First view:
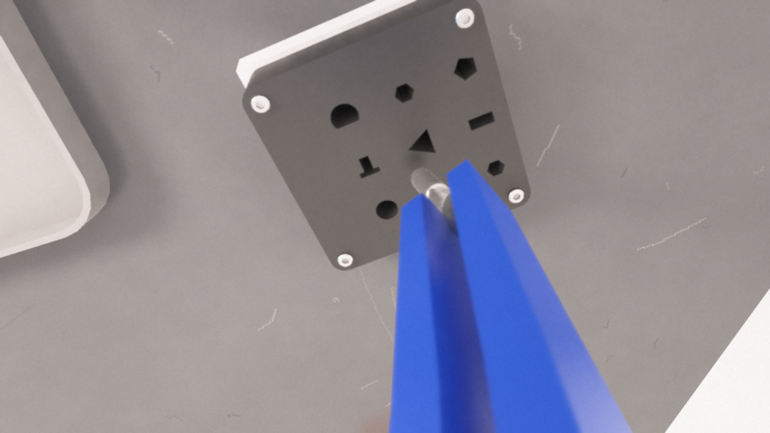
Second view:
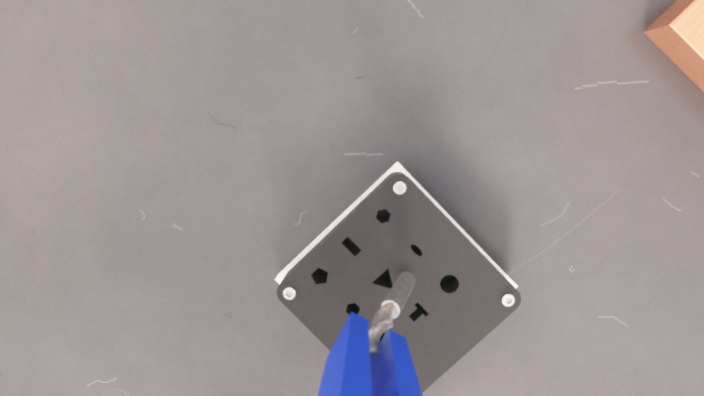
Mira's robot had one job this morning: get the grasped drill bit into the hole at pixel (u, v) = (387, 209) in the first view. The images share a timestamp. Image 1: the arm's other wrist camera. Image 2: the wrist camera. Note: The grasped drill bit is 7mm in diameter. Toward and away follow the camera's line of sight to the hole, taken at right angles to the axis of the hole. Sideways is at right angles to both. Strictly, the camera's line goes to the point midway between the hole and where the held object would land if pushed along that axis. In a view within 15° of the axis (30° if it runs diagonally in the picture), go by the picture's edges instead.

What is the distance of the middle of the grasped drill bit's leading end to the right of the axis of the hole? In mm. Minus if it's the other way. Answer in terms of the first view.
13.7
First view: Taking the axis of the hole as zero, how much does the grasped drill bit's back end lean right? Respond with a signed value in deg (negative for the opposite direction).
4
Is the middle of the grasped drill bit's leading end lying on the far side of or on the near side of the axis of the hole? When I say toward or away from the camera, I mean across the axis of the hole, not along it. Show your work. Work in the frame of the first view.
The first view: leading end at (421, 178), hole at (387, 209)
The second view: leading end at (407, 279), hole at (449, 284)
Let g be the gap along the axis, d the offset away from the first view's camera, and s the offset to the right in the first view
s ≈ 13.7 mm
In the first view it looks -7.9 mm out along the axis: 0.52 g + 0.85 d - 0.06 s = -7.9
In the second view it looks -13.5 mm across the axis (right is positive): 0.99 d - 0.1 s = -13.5
Solving: g = 6.4 mm, d = -12.3 mm
Answer: Near side
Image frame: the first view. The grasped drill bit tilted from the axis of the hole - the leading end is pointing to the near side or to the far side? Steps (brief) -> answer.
Leading end at (421, 178)
30 mm back along its center line: (439, 197)
If it were straight, that would be at (438, 228)
The difference has a component of 27.3 px to the near side
At about 3.1 px/mm, that's 27.3 / 3.1 = 8.8 mm
Its back end leans asin(8.8 / 30) = 17° that way, so its leading end points to the far side
Answer: Far side
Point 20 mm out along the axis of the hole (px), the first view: (393, 242)
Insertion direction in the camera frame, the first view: [-0.10, -0.52, 0.85]
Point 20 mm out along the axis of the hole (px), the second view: (458, 299)
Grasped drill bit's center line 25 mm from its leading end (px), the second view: (392, 305)
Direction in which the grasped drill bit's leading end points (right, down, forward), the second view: [0.31, -0.21, 0.93]
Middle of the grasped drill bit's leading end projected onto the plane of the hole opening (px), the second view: (406, 275)
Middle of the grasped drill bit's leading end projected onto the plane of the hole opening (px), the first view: (418, 169)
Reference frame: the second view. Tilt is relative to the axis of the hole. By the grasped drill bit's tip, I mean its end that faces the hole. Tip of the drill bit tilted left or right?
Right
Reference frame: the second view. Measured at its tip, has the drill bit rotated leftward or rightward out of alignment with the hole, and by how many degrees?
Rightward, 18°
